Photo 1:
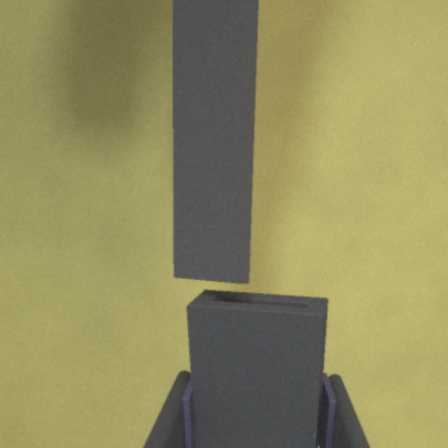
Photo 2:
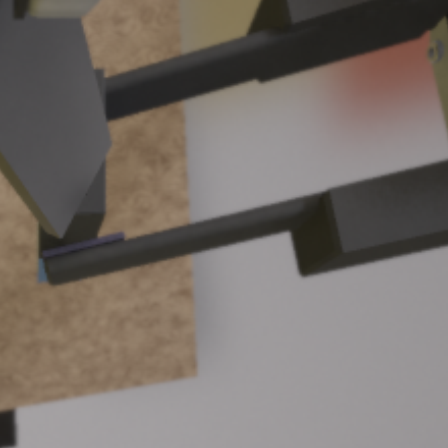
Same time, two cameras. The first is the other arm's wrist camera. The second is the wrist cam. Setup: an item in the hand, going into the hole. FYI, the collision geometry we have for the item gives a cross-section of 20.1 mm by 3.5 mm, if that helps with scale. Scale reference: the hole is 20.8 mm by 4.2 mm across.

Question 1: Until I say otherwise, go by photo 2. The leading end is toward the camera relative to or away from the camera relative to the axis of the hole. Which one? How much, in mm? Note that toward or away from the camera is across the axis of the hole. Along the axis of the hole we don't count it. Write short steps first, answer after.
Photo 2: leading end at (78, 189), hole at (72, 142)
Photo 1: leading end at (209, 280), hole at (260, 300)
Let g be the gap along the axis, d the offset away from photo 2's camera, and s the offset to the right in photo 2
s ≈ 2.8 mm
In photo 2 it looks -8.5 mm out along the axis: 0.39 g + 0.92 d - 0.02 s = -8.5
In photo 1 it looks 4.2 mm out along the axis: 0.96 g - 0.1 d - 0.26 s = 4.2
Solving: g = 4.0 mm, d = -10.9 mm
=> 10.9 mm toward
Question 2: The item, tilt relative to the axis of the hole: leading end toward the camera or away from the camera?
Away
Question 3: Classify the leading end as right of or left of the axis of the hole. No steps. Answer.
Right
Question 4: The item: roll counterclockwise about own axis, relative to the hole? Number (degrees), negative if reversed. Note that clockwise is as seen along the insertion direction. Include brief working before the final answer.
Across its leading end, its midline runs from (53, 235) to (104, 141)
Matched to the hole, that would run from (79, 240) to (78, 138)
So it's rolled about 30° clockwise
=> -30
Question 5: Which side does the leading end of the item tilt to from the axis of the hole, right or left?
Right
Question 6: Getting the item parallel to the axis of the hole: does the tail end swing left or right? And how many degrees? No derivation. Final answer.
12° right
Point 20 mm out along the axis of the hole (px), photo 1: (260, 205)
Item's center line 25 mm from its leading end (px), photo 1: (211, 157)
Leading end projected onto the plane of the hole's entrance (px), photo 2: (77, 195)
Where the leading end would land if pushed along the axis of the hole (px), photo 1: (210, 298)
